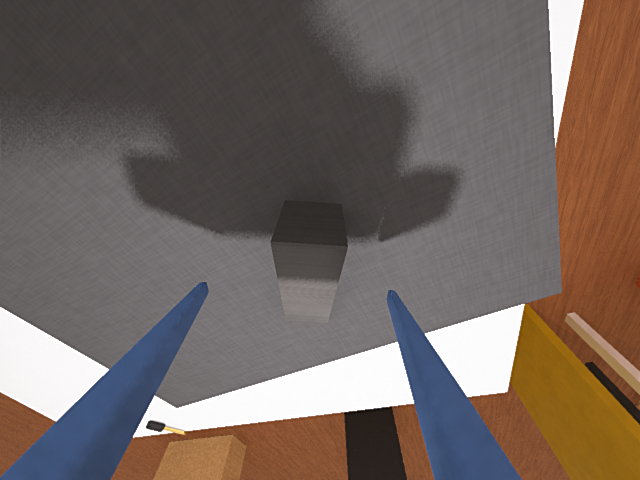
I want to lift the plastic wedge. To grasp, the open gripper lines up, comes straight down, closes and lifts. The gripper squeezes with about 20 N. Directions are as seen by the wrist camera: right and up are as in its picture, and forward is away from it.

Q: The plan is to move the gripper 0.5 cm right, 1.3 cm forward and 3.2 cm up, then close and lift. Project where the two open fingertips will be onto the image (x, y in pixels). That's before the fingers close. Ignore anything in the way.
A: (225, 230) and (390, 237)

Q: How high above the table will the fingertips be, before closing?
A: 1.9 cm

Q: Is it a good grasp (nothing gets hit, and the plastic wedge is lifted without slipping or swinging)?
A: Yes.

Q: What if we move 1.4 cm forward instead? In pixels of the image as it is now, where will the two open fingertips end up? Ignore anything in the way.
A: (218, 282) and (381, 289)
